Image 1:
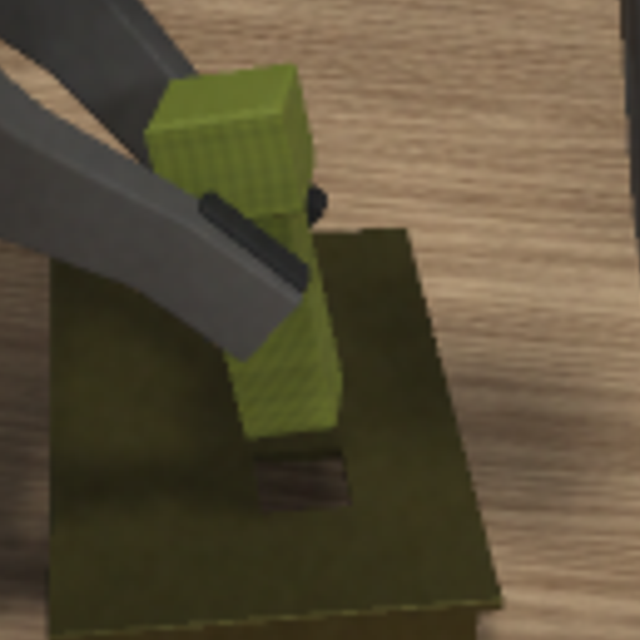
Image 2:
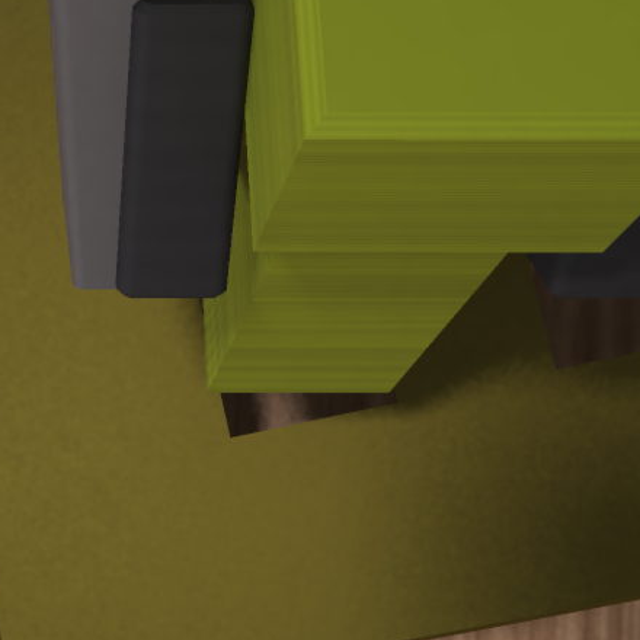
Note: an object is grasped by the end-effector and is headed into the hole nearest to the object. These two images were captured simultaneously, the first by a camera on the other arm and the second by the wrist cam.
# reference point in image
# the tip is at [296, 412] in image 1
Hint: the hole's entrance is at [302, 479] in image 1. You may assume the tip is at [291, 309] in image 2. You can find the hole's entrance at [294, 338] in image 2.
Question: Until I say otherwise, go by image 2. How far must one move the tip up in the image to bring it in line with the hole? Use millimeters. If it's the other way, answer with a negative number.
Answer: -1
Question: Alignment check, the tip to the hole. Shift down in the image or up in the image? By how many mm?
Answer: Down, 1 mm
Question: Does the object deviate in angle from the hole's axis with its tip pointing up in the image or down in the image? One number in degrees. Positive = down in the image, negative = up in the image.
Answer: 12
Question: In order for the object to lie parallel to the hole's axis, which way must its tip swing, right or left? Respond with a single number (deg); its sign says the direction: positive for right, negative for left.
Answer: 9
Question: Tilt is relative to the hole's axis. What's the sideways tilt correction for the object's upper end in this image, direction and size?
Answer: Left, 9°
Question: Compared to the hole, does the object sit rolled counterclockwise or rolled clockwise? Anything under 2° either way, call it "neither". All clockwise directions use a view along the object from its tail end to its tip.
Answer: Clockwise
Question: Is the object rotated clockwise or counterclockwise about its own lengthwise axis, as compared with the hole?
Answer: Clockwise
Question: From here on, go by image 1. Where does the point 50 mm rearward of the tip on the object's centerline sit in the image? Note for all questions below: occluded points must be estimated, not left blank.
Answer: [229, 126]
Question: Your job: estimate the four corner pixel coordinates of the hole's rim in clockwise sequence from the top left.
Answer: [253, 454], [342, 448], [352, 506], [261, 512]
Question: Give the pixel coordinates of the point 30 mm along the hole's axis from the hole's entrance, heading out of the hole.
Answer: [302, 335]
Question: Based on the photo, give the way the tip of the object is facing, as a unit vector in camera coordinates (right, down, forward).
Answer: [0.16, 0.87, 0.47]
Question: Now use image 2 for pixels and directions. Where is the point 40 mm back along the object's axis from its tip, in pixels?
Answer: [417, 87]
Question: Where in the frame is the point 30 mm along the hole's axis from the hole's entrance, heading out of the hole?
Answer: [311, 297]
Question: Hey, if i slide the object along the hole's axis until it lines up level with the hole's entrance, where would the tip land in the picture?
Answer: [284, 329]
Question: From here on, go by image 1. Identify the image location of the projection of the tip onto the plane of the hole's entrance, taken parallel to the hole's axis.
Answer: [296, 482]
